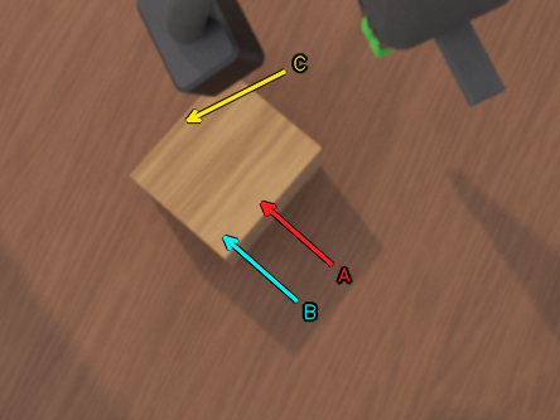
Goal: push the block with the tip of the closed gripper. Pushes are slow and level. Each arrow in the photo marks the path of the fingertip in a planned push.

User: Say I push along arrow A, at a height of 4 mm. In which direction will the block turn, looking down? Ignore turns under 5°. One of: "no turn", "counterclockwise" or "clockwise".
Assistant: no turn
